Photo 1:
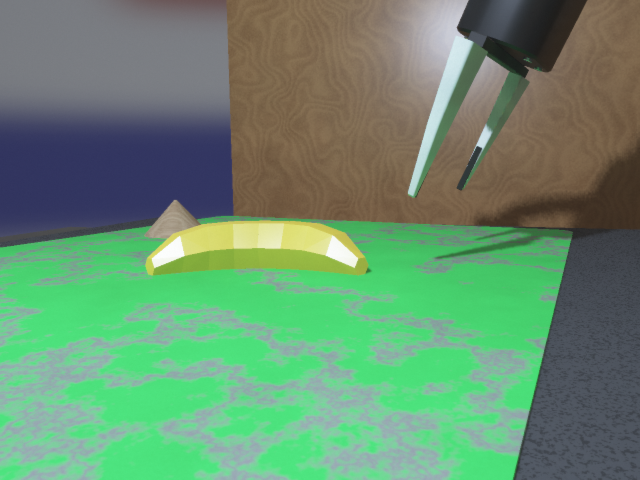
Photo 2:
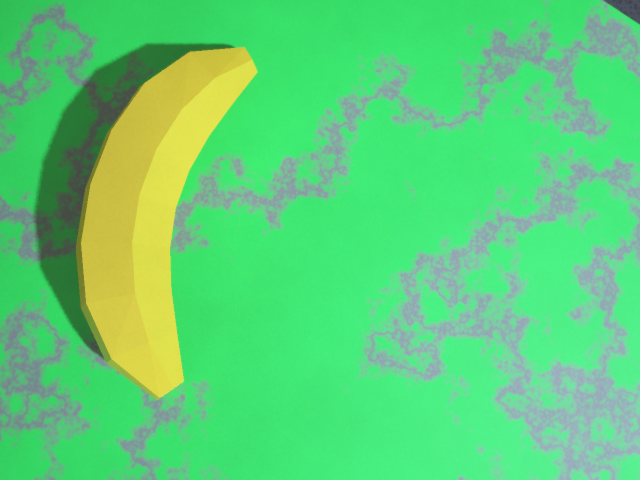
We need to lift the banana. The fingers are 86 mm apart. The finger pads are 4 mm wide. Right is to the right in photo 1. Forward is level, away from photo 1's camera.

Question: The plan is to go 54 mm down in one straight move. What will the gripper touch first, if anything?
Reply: The table
